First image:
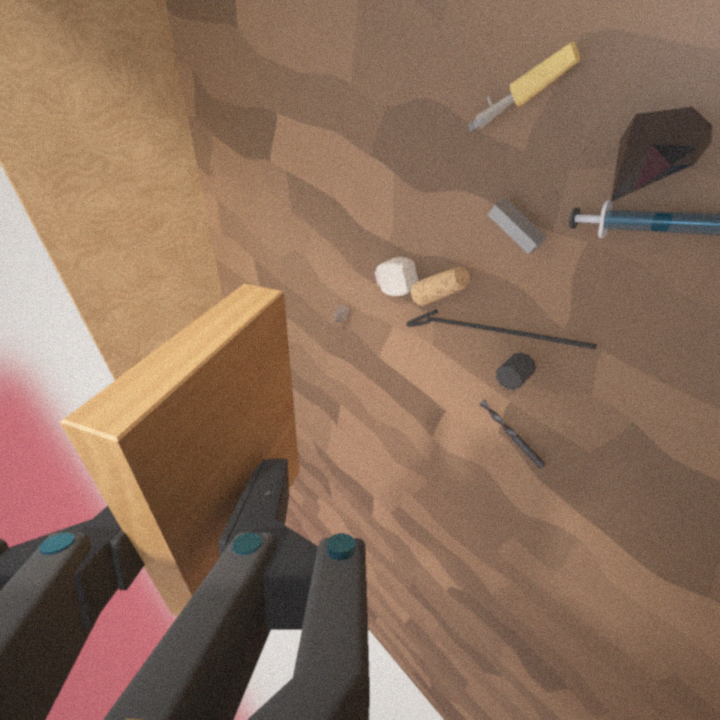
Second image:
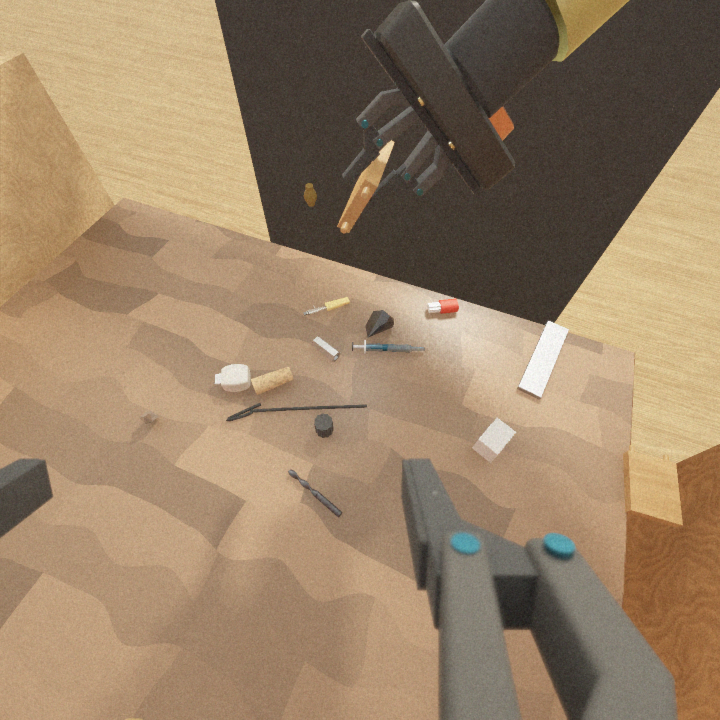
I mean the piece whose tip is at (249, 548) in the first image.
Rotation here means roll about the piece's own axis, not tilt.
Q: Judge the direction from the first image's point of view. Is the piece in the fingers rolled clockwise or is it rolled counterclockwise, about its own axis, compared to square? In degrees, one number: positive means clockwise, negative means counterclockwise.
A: 19

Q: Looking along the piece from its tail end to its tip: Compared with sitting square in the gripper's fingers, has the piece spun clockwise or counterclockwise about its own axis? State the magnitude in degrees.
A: clockwise, 19°

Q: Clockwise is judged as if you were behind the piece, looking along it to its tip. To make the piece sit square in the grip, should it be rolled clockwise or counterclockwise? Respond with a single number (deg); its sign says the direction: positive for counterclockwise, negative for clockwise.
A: 19

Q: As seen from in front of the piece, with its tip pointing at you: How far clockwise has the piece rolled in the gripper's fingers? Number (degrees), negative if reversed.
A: -19
